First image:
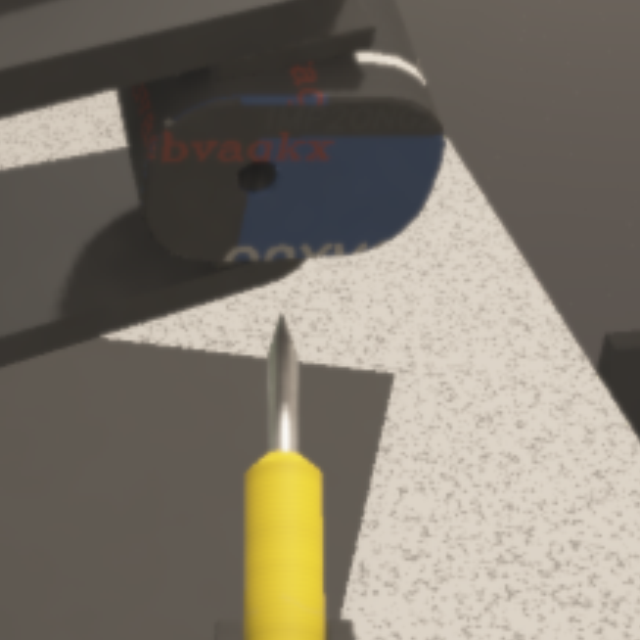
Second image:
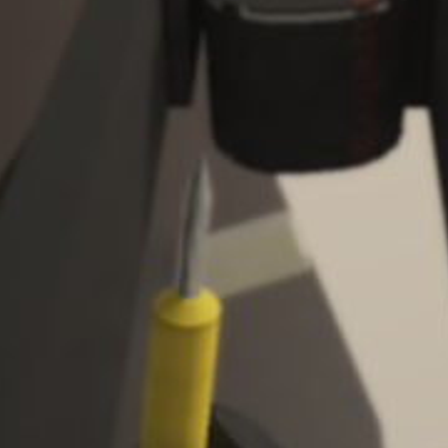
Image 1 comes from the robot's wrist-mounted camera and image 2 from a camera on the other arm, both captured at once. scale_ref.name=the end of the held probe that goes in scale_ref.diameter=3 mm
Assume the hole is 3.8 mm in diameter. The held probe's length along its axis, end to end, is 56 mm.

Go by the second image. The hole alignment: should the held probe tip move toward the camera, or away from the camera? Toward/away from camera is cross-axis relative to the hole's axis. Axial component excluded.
toward
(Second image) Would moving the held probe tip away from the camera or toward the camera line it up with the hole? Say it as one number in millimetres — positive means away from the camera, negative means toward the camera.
-2.3
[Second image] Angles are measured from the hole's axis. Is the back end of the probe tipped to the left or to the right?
left
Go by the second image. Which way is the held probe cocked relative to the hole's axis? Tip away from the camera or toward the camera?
away
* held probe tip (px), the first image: (281, 315)
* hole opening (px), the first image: (257, 179)
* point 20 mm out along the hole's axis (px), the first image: (305, 353)
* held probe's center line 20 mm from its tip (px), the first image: (283, 501)
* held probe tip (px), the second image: (202, 155)
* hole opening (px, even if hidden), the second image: (313, 113)
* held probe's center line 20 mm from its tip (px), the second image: (184, 327)
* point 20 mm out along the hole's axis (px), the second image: (314, 270)
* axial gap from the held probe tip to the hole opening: 6.1 mm
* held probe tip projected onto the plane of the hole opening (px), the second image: (199, 106)
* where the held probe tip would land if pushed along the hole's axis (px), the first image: (269, 268)
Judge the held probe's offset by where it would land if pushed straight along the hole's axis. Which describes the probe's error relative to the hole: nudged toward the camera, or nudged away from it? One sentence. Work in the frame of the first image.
It's nudged away from the camera.
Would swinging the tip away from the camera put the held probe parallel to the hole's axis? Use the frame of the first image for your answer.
yes
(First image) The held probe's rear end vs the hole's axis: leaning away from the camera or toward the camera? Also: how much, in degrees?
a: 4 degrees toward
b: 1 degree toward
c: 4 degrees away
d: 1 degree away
c
